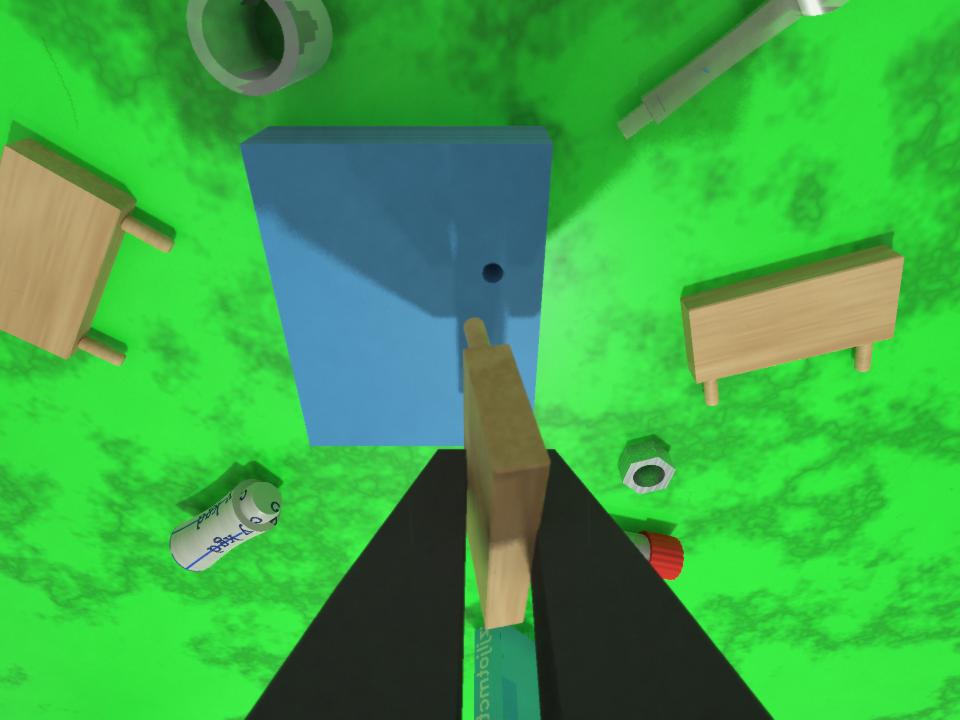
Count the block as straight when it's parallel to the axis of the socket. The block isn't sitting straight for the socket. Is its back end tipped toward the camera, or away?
Away
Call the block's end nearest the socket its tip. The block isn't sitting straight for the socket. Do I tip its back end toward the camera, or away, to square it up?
Toward
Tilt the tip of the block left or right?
Right
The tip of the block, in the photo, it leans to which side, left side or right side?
left
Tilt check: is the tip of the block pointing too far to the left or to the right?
left
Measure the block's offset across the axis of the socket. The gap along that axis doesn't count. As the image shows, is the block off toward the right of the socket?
No
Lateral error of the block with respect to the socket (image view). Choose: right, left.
Left
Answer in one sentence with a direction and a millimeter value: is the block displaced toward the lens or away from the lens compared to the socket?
It is displaced 2.3 mm toward the lens.
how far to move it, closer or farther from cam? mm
farther, 2.3 mm
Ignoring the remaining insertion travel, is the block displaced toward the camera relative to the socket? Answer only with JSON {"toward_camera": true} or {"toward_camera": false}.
{"toward_camera": true}
